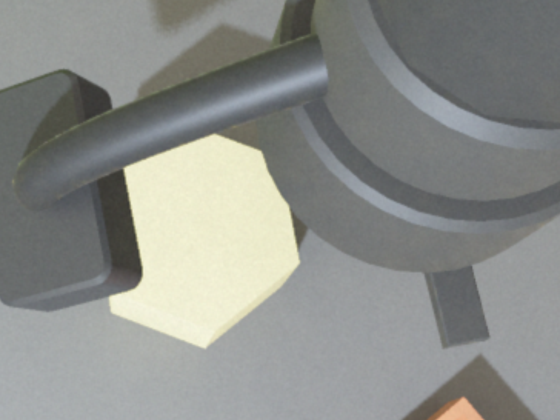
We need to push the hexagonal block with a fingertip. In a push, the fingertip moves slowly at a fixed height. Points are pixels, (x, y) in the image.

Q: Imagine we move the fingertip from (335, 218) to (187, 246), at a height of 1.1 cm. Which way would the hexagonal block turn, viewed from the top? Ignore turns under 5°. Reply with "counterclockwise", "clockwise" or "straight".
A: straight
